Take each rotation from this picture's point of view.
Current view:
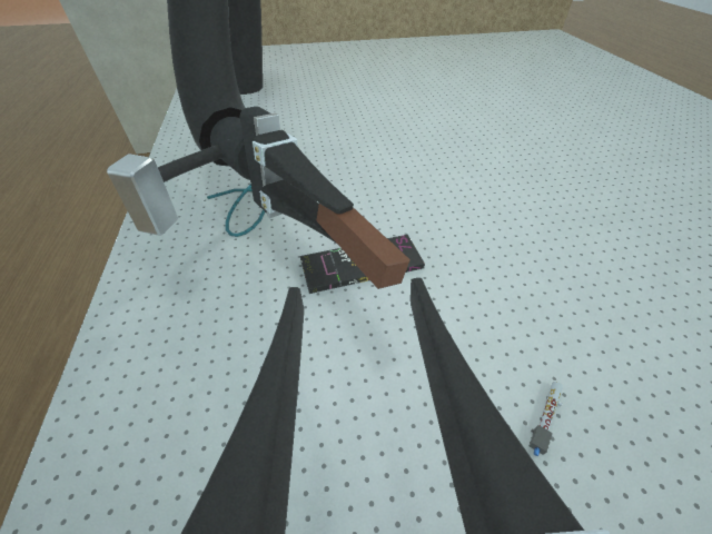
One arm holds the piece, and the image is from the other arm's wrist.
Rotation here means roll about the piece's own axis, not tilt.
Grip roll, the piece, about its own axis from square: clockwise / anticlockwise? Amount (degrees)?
clockwise, 10 deg
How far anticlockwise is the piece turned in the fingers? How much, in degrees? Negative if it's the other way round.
-10
